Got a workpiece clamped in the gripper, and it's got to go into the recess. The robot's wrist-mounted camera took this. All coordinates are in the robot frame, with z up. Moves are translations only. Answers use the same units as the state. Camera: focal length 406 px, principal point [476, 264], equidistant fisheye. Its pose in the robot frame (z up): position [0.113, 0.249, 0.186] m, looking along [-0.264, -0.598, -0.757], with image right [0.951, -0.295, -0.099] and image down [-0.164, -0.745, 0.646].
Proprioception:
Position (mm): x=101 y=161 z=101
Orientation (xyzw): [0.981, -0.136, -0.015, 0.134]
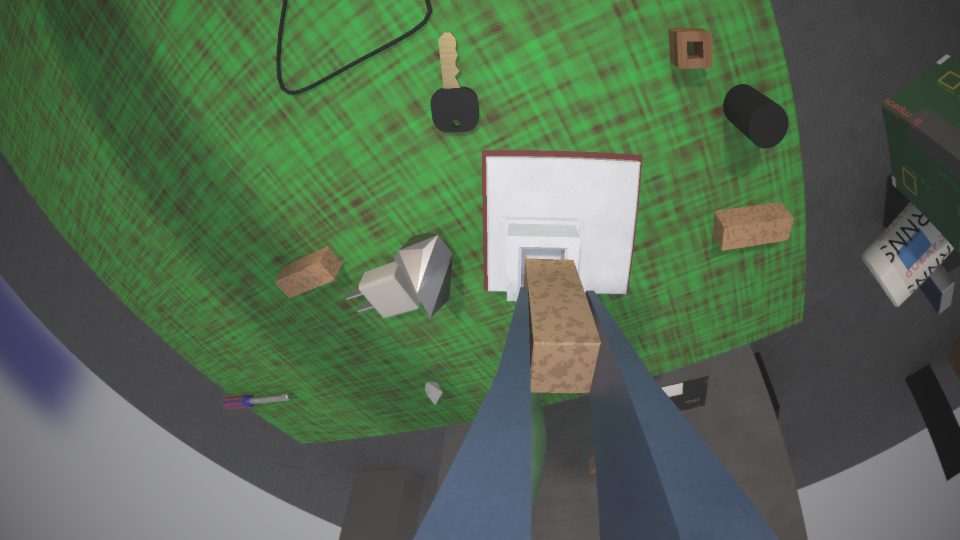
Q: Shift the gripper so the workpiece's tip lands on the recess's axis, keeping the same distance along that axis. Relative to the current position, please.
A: x=-3 y=-15 z=5

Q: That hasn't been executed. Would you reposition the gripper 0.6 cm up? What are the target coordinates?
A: x=101 y=161 z=107

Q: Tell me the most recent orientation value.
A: [0.981, -0.136, -0.015, 0.134]
